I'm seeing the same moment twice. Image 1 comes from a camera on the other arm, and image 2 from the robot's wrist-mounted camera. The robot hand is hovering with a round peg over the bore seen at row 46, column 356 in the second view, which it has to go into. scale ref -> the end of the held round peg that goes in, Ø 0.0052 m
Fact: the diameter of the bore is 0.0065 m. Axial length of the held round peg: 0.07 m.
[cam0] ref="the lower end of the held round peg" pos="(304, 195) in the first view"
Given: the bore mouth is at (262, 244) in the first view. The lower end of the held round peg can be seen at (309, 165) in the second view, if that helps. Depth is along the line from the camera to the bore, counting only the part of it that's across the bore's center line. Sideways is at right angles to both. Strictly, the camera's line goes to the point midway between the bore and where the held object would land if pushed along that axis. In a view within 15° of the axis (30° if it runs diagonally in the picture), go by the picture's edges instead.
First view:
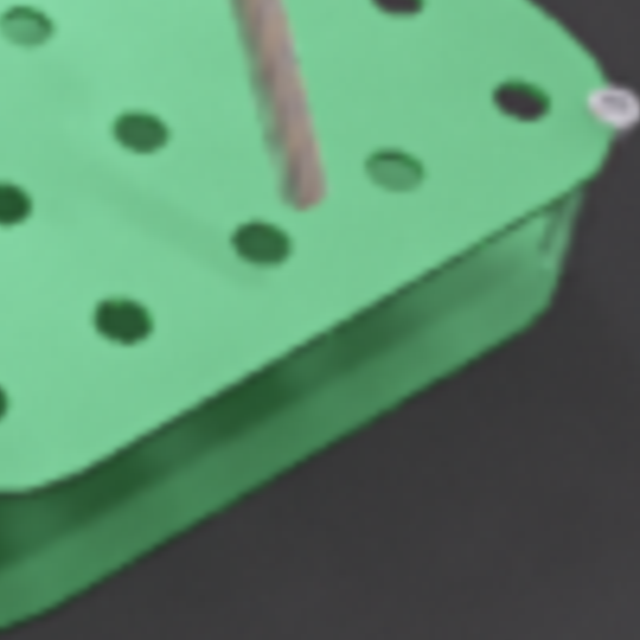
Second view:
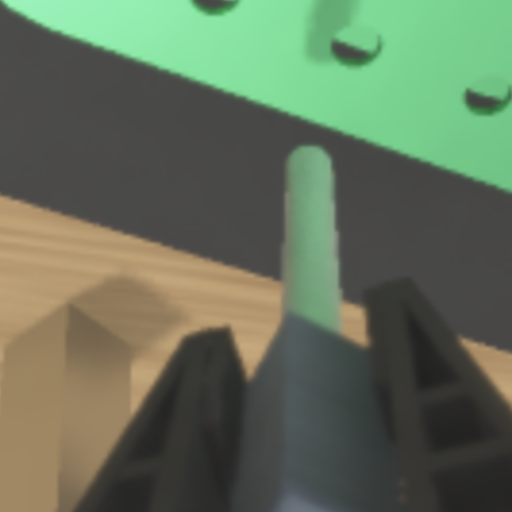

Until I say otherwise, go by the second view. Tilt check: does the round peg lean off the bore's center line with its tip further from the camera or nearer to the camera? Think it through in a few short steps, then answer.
If it were straight, the round peg would be seen about 40° from end-on
It's seen about 20° from end-on
Its rear end leans 40 - 20 = 20° nearer to the camera, so its tip points further from the camera
Answer: further
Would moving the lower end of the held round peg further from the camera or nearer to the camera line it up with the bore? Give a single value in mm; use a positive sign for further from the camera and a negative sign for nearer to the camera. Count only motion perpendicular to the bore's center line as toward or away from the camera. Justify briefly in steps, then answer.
The second view: tip at (309, 165), bore at (356, 46)
The first view: tip at (304, 195), bore at (262, 244)
Let g be the gap along the axis, d the offset away from the second view's camera, and s the offset to the right in the second view
s ≈ -9.0 mm
In the second view it looks 11.7 mm out along the axis: 0.57 g + 0.82 d + 0.04 s = 11.7
In the first view it looks 2.8 mm across the axis (right is positive): 1.0 d - 0.06 s = 2.8
Solving: g = 17.9 mm, d = 2.3 mm
Answer: -2.3
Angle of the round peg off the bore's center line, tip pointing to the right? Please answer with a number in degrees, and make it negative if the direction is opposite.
3
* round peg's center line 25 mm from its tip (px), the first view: (260, 20)
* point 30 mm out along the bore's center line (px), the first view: (316, 47)
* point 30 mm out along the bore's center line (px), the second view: (402, 201)
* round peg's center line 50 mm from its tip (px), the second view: (312, 391)
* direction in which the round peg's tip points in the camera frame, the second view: [0.07, -0.24, 0.97]
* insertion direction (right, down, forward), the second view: [-0.06, -0.54, 0.84]
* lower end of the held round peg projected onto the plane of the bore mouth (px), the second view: (291, 76)
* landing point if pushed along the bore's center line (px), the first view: (271, 309)
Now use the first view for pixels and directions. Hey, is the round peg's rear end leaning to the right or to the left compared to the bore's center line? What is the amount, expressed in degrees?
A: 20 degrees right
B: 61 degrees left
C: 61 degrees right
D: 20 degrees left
D
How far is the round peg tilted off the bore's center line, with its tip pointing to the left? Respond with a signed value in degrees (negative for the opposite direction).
-20
